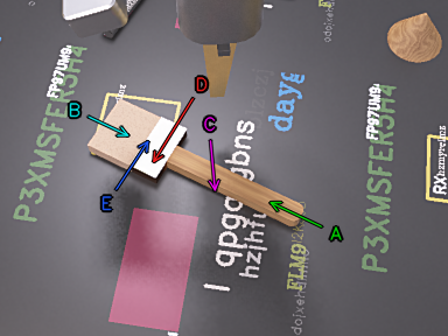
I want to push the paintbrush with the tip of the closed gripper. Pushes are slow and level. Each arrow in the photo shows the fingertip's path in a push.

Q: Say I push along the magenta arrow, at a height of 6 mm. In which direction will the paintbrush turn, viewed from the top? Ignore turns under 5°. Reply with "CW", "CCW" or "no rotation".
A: CW
